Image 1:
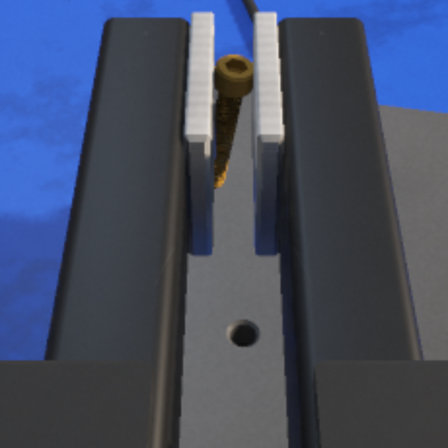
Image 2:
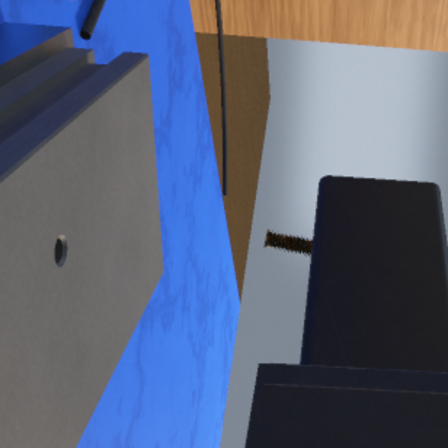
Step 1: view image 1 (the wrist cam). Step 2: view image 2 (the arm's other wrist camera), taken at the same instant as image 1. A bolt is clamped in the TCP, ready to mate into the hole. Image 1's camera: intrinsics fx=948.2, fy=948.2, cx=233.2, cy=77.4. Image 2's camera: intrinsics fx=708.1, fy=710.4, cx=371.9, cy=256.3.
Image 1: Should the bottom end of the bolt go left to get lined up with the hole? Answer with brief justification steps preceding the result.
Tip at [212, 180], hole at [243, 333]
Gap along the axis ≈ 30.2 mm
Pushed straight in, it lands at [215, 327]
Its miss has a component of 27.9 px left
Scale that way ≈ 6.96 px/mm
Offset = 27.9 / 6.96 = 4.0 mm
So: no
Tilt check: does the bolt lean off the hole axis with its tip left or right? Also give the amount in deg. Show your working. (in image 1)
Tip at [212, 180]
10 mm back along its center line: [224, 122]
If it were straight, that would be at [211, 120]
The difference has a component of 13.4 px right
At about 8.54 px/mm, that's 13.4 / 8.54 = 1.6 mm
Its back end leans asin(1.6 / 10) = 9° that way, so its tip points left
So: 9° left
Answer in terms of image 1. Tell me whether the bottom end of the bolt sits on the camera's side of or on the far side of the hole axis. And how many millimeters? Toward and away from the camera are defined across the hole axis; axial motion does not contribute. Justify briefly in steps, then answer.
Image 1: tip at [212, 180], hole at [243, 333]
Image 2: tip at [265, 238], hole at [61, 251]
Let g be the gap along the axis, d the offset away from image 1's camera, and s the offset to the right in image 1
s ≈ -4.0 mm
In image 1 it looks 18.3 mm out along the axis: 0.58 g + 0.82 d + 0.02 s = 18.3
In image 2 it looks 27.6 mm out along the axis: 0.93 g + 0.27 d + 0.23 s = 27.6
Solving: g = 30.4 mm, d = 0.9 mm
So: 0.9 mm to the far side
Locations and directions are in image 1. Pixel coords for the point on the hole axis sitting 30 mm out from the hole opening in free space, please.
[244, 187]
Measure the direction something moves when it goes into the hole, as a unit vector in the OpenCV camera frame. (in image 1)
[0.00, 0.77, 0.64]
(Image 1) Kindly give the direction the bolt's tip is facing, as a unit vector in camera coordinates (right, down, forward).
[-0.16, 0.75, 0.64]
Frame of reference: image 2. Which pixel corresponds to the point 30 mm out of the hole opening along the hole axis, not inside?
[264, 263]
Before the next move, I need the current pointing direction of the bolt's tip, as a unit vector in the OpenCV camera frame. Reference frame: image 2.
[-0.97, -0.20, -0.13]
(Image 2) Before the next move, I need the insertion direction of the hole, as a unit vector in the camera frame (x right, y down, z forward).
[-1.00, -0.06, -0.05]
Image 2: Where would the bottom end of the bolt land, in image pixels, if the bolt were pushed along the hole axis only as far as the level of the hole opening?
[58, 224]
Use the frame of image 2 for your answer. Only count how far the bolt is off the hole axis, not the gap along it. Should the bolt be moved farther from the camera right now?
Yes
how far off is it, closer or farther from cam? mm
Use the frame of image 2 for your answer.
closer, 1.7 mm
